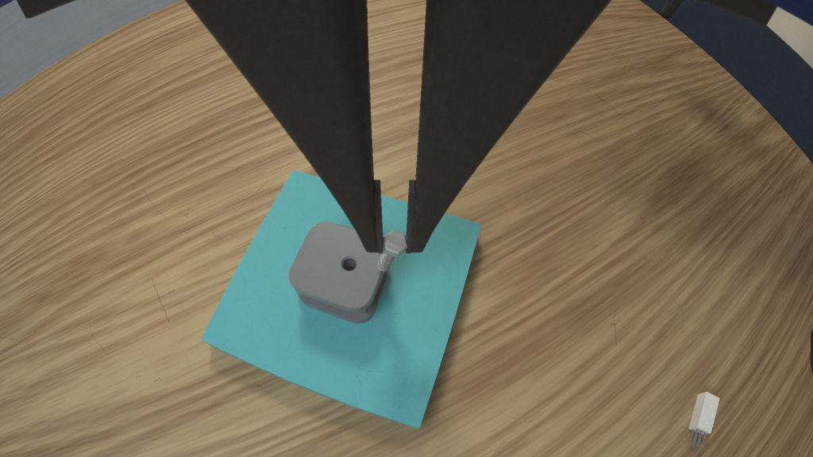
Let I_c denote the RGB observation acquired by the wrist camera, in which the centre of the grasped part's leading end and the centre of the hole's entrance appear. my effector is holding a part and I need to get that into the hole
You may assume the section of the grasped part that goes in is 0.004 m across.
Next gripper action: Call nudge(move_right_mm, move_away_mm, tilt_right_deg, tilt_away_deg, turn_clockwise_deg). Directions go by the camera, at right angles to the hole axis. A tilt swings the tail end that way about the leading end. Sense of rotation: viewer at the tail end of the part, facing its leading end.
nudge(-10.8, 3.1, -10, 9, 0)
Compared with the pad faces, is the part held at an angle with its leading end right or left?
left
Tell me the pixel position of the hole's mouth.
(349, 263)
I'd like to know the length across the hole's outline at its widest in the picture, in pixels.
14 px
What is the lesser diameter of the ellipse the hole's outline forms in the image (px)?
13 px
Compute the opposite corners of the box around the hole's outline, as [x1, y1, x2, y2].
[342, 257, 356, 270]
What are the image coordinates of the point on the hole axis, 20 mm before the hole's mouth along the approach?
(342, 233)
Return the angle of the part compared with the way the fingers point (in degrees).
13 degrees
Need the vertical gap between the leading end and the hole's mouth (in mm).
2 mm
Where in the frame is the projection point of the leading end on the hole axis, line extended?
(348, 261)
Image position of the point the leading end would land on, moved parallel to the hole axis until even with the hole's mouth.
(383, 267)
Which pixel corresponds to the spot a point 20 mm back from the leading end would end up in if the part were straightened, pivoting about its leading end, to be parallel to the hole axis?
(381, 234)
